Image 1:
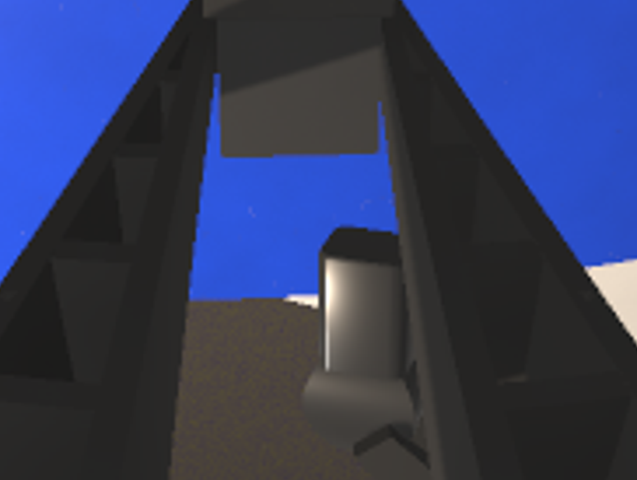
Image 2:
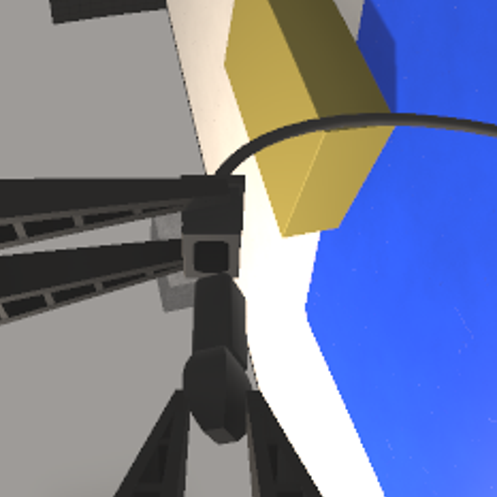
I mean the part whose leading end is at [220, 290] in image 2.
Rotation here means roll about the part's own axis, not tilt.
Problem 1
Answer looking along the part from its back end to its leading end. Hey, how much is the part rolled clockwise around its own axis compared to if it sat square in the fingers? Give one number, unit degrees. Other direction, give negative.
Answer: -23
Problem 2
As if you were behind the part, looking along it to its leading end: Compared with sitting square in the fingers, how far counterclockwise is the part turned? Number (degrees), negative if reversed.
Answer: +23
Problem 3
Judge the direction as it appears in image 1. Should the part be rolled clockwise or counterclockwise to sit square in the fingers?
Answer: counterclockwise
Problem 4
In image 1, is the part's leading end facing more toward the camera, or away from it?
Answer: toward
